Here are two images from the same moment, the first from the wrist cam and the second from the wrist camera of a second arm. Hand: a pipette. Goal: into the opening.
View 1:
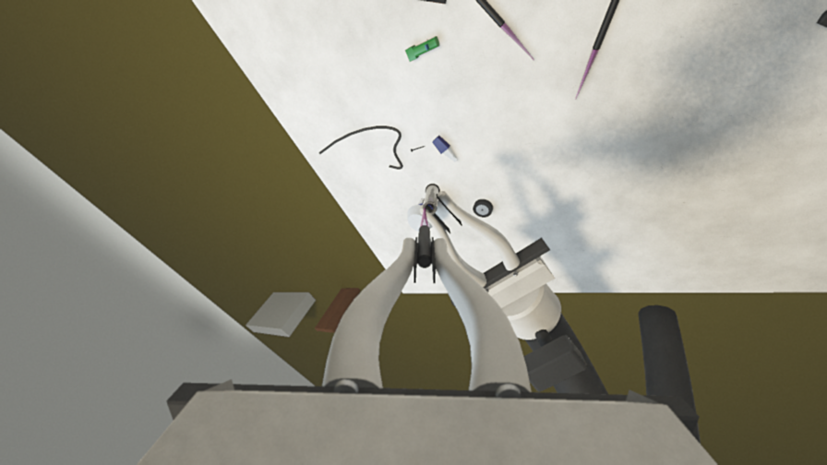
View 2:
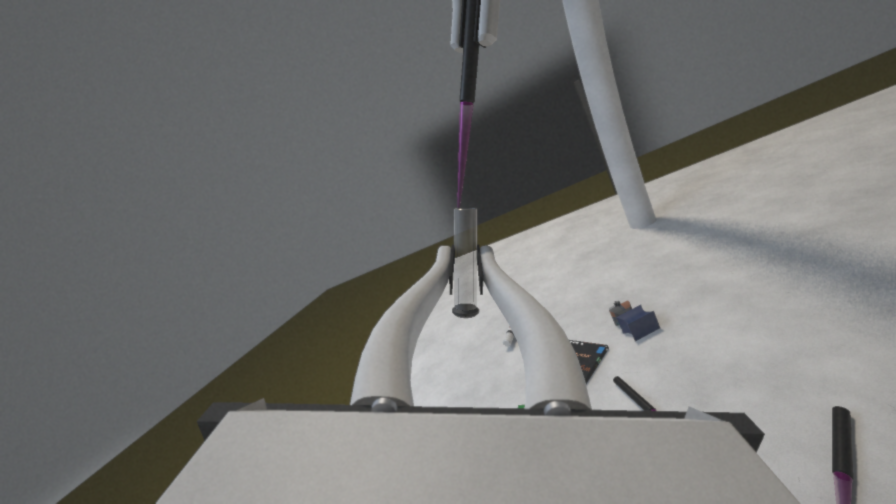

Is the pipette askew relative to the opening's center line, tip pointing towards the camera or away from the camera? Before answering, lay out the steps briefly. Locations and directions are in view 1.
If it were straight, the pipette would be seen about 19° from end-on
It's seen about 16° from end-on
Its tail end leans 19 - 16 = 3° towards the camera, so its tip points away from the camera
=> Away
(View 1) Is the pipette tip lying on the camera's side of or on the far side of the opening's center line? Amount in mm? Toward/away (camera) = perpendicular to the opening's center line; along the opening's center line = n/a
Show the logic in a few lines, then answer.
View 1: tip at [424, 208], opening at [429, 208]
View 2: tip at [458, 208], opening at [465, 208]
Let g be the gap along the axis, d the offset away from view 1's camera, and s the offset to the right in view 1
s ≈ -4.3 mm
In view 1 it looks 0.9 mm out along the axis: 0.31 g + 0.95 d + 0.03 s = 0.9
In view 2 it looks 0.3 mm out along the axis: 1.0 g - 0.02 d - 0.02 s = 0.3
Solving: g = 0.2 mm, d = 1.0 mm
=> Far side, 1.0 mm
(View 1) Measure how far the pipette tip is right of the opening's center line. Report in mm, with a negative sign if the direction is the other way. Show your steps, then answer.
Tip at [424, 208], opening at [429, 208]
Gap along the axis ≈ 0.2 mm
Pushed straight in, it lands at [424, 208]
Its miss has a component of 5.3 px left
Scale that way ≈ 1.23 px/mm
Offset = 5.3 / 1.23 = 4.3 mm
=> -4.3
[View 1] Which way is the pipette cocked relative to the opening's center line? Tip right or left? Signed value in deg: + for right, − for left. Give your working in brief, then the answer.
Tip at [424, 208]
50 mm back along its center line: [424, 229]
If it were straight, that would be at [419, 232]
The difference has a component of 4.5 px right
At about 1.51 px/mm, that's 4.5 / 1.51 = 3.0 mm
Its tail end leans asin(3.0 / 50) = 3° that way, so its tip points left
=> -3
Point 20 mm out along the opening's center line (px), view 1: [428, 216]
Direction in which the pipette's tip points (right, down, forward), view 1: [0.03, -0.34, 0.94]
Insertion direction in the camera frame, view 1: [0.10, -0.38, 0.92]
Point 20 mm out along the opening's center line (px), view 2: [465, 168]
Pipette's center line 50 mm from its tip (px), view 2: [466, 107]
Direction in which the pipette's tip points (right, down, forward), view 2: [-0.07, 0.98, 0.17]
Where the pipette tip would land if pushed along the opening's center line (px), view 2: [458, 208]
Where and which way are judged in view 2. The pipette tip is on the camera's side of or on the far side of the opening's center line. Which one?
Far side
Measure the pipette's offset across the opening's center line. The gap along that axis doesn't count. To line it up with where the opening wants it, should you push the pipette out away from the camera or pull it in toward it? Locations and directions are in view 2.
Pull in
